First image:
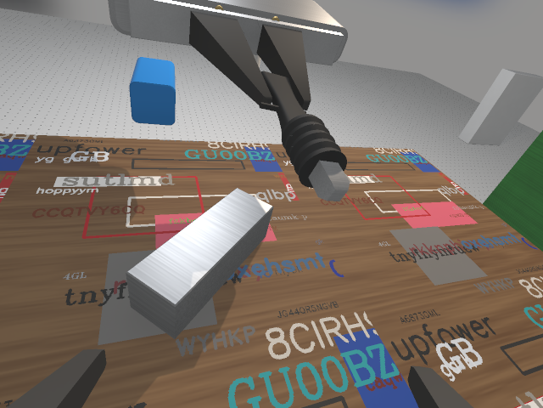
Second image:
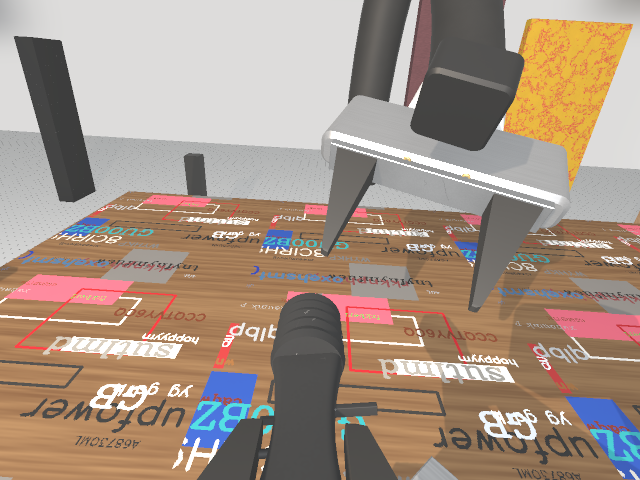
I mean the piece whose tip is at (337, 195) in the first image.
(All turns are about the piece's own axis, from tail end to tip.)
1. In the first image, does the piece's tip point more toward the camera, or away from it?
Toward
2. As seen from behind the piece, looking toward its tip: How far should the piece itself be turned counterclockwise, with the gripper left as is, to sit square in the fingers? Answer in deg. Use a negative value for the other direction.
-8
